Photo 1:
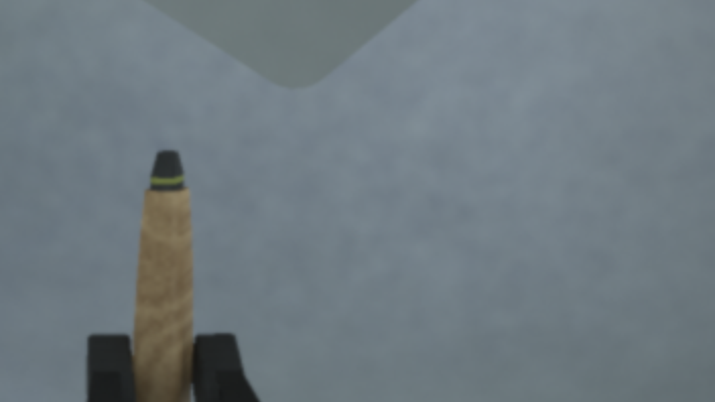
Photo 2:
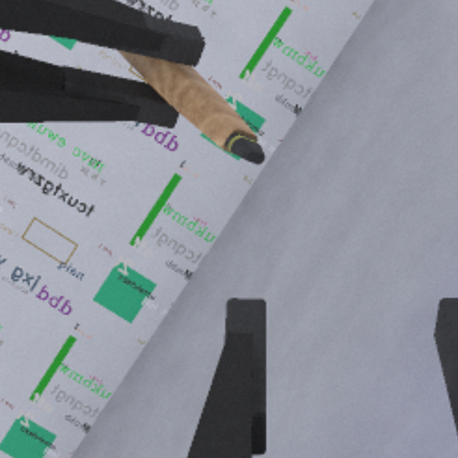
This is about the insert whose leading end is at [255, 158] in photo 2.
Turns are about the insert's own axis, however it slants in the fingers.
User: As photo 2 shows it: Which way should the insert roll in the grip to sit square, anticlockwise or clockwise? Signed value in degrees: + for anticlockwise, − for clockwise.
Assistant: 18
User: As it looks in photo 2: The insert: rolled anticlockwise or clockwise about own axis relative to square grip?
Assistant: clockwise
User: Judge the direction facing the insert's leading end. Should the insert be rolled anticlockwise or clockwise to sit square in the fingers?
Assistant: anticlockwise
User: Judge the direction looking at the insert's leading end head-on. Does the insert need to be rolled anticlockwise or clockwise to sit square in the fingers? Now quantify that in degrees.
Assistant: anticlockwise, 18°
